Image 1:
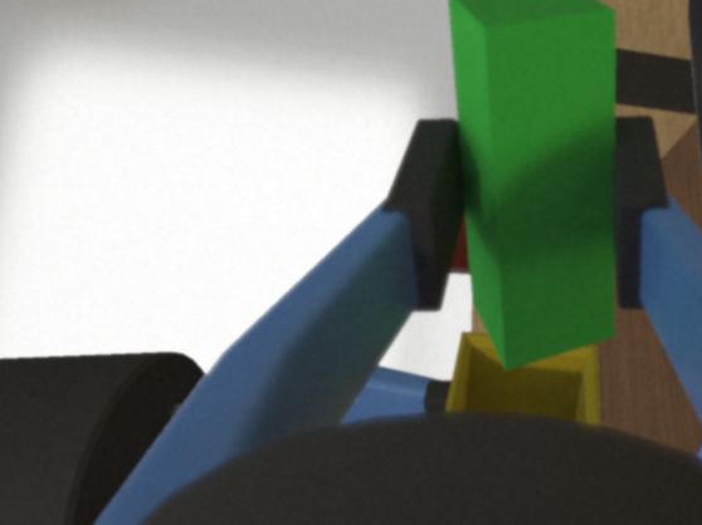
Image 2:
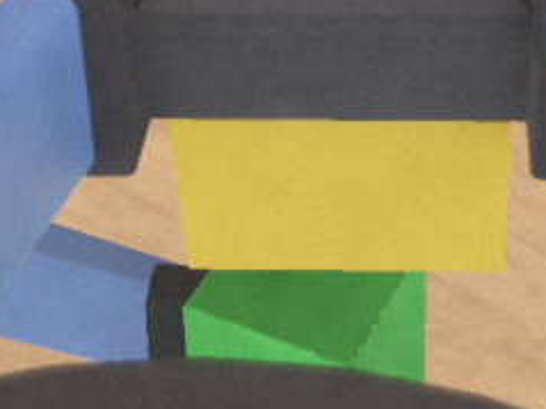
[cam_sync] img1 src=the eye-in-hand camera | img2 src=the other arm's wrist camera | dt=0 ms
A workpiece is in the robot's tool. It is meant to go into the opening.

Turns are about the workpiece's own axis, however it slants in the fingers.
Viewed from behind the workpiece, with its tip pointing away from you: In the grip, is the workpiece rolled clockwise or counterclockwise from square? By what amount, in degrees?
23° counterclockwise
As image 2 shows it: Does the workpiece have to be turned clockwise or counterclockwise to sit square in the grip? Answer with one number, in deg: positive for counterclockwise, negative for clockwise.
+23
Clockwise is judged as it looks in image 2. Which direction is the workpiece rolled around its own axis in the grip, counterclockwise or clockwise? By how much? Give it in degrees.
23° clockwise
